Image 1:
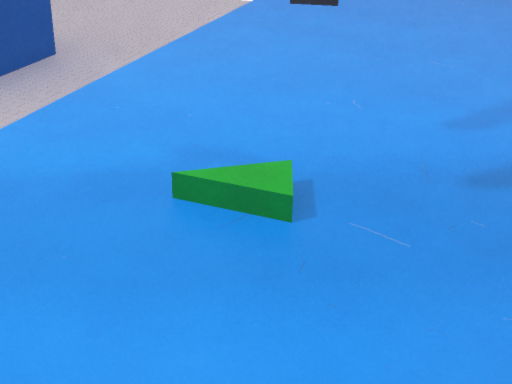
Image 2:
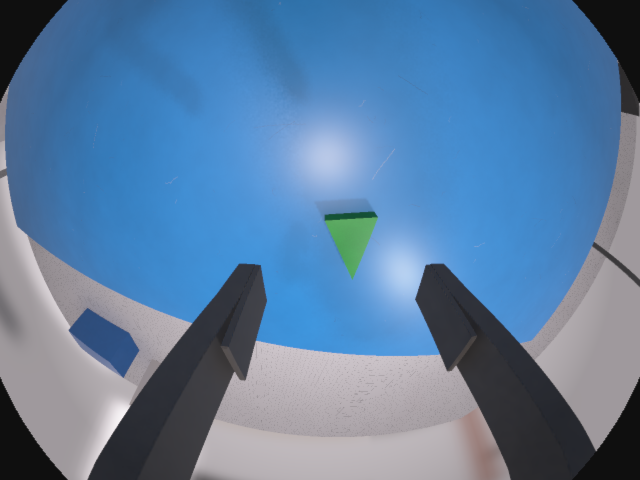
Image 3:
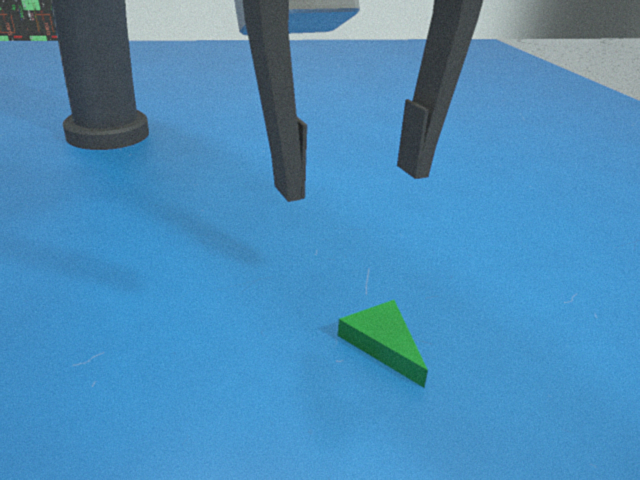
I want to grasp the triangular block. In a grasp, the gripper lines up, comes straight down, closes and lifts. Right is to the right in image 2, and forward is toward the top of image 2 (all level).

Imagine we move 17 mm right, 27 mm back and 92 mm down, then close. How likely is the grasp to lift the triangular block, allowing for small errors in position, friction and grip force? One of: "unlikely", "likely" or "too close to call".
too close to call

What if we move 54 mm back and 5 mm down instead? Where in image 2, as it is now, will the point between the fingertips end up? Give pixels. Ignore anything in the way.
[337, 349]

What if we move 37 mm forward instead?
[350, 195]
